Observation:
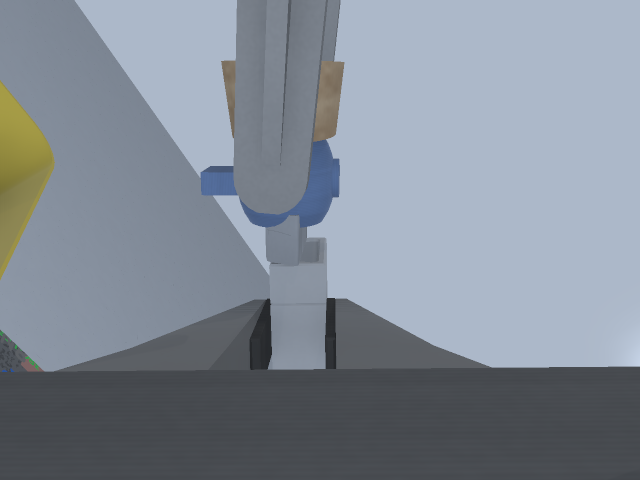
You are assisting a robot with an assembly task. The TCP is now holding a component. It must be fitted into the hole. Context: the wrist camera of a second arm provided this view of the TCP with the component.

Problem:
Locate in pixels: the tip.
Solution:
(286, 252)
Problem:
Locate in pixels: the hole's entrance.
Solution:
(300, 249)
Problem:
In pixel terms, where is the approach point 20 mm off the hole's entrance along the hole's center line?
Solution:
(298, 155)
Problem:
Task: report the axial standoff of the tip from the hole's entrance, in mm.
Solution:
1
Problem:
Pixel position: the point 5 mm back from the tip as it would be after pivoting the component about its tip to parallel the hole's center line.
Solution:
(286, 228)
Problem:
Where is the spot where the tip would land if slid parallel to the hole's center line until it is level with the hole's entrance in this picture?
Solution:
(286, 254)
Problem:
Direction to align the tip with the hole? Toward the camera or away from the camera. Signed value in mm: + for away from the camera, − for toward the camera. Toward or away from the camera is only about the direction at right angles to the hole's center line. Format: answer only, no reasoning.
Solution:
4
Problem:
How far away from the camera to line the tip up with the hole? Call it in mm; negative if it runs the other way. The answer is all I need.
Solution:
4
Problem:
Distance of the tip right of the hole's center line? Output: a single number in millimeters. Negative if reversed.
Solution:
-3
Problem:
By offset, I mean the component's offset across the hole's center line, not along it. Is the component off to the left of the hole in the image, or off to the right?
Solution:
It's off to the left.
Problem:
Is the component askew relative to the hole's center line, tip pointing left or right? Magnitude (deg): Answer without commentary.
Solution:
1 degree left
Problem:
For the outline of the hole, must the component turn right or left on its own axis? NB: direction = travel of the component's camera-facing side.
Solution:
right
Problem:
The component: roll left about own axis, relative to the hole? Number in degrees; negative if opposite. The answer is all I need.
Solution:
2
